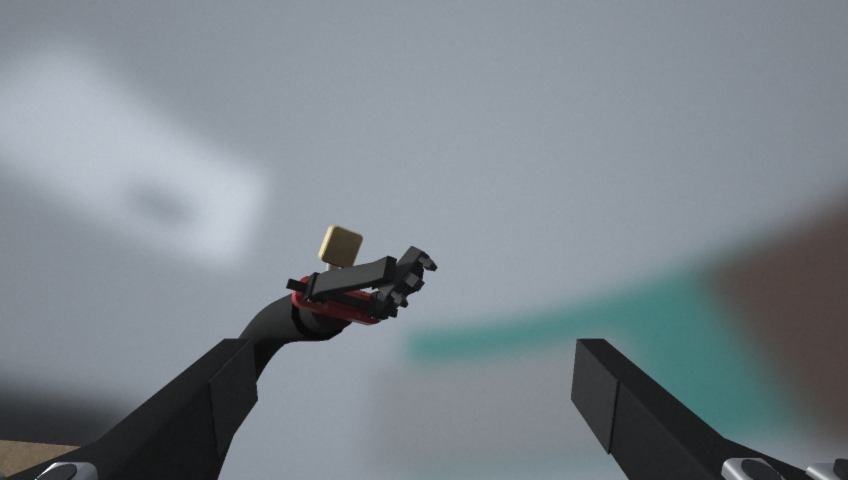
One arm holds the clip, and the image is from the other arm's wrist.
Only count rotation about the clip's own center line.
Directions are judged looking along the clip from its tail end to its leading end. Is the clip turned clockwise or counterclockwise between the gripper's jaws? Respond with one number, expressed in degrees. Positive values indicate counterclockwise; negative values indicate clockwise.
19

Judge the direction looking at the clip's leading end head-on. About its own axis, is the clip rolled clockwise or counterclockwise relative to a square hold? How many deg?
Clockwise, 19°

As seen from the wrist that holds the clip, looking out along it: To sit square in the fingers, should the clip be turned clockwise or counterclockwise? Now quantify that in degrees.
Clockwise, 19°

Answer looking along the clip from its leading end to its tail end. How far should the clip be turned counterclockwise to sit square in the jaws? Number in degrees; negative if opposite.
19
